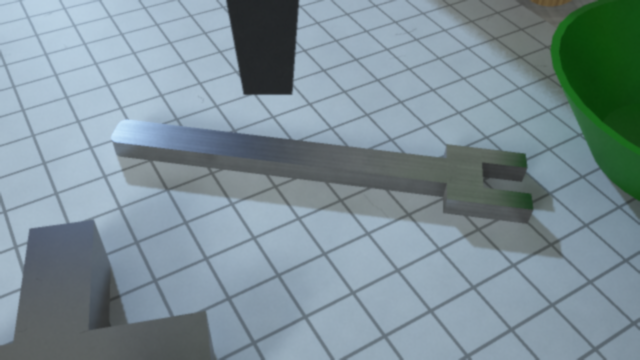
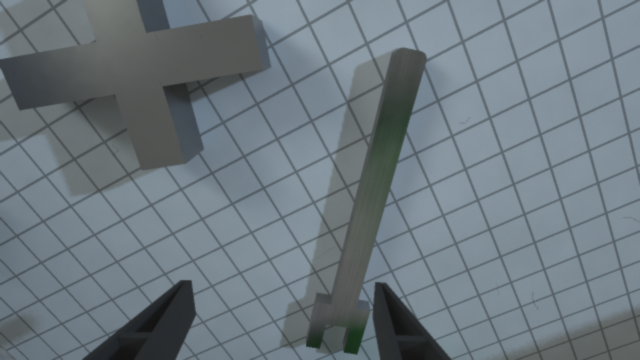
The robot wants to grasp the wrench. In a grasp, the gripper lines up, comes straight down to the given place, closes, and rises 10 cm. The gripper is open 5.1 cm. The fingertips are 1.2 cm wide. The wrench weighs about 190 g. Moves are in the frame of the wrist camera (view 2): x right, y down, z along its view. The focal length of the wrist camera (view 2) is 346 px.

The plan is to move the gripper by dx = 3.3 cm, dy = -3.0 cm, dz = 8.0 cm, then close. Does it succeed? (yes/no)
yes

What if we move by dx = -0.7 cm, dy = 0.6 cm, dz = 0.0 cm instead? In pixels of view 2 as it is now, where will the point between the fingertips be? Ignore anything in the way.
[259, 318]

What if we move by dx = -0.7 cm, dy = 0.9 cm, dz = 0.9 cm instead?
[265, 315]

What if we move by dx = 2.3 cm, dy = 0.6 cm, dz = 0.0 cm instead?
[365, 321]

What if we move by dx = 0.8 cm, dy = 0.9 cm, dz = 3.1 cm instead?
[314, 293]
